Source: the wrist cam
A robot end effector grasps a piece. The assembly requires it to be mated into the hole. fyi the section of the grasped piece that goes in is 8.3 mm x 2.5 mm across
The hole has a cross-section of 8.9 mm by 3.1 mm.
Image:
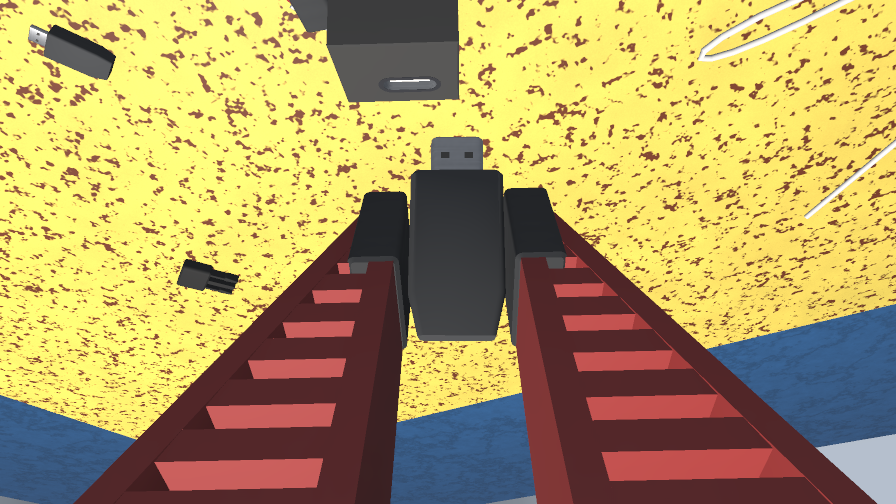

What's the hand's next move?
Swing the piece's rear end 2 degrees farther from the camera, pivoting on its tip. Shift the piece 7.6 mm left and 0.8 mm farther from the camera. Then push it straight in.

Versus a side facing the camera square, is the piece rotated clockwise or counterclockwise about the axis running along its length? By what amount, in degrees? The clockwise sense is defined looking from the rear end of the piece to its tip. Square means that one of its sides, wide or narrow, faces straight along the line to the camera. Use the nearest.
0 degrees

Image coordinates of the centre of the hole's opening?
(409, 84)

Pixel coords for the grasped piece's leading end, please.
(457, 139)

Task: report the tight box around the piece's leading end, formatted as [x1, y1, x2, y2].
[431, 135, 482, 143]

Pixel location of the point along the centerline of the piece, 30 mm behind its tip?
(456, 325)

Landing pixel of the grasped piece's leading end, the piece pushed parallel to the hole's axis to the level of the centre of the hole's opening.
(455, 81)

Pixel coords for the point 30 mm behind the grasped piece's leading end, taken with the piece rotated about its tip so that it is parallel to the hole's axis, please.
(462, 326)

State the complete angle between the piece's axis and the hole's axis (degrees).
3 degrees
